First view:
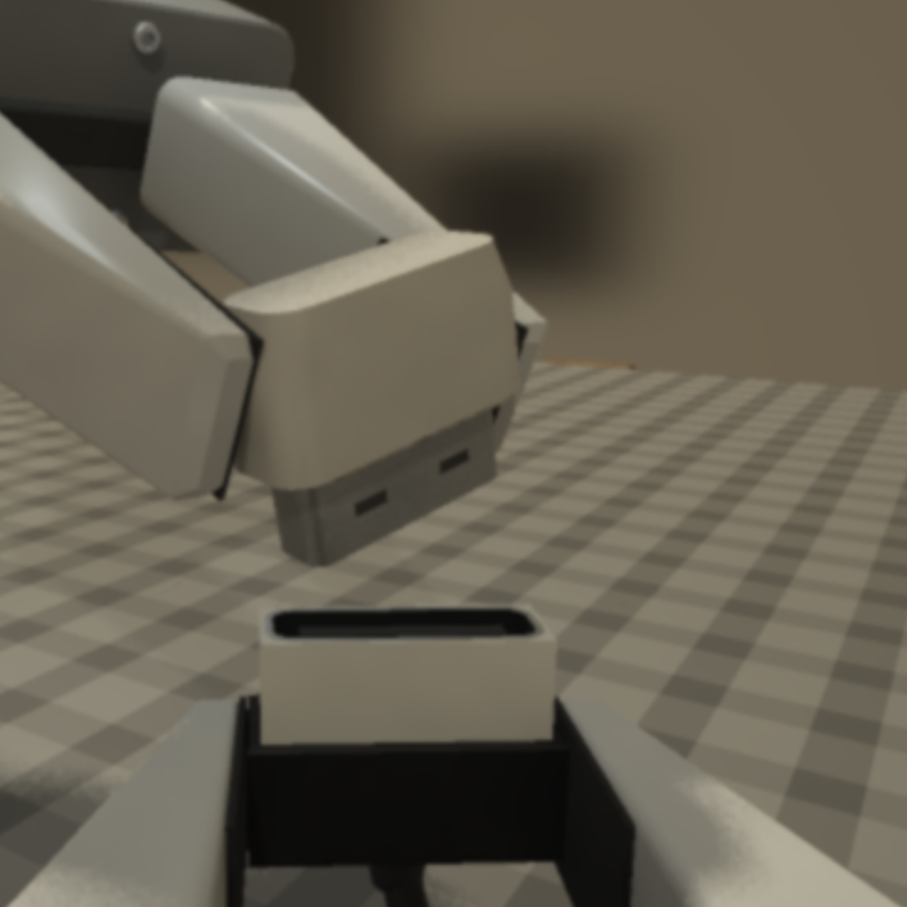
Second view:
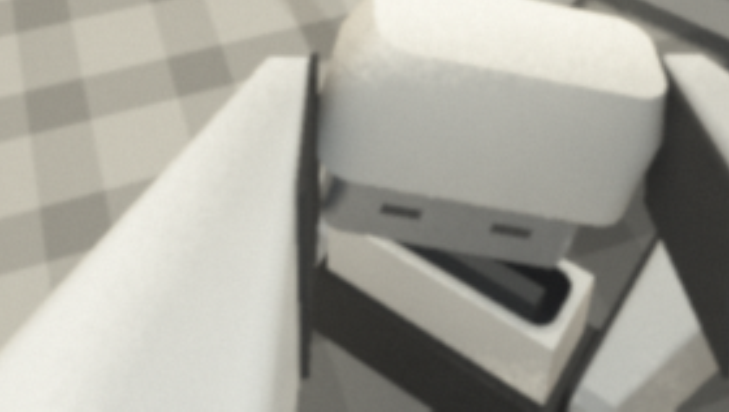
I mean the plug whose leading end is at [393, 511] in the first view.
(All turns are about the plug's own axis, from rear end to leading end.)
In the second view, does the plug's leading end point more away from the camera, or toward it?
away
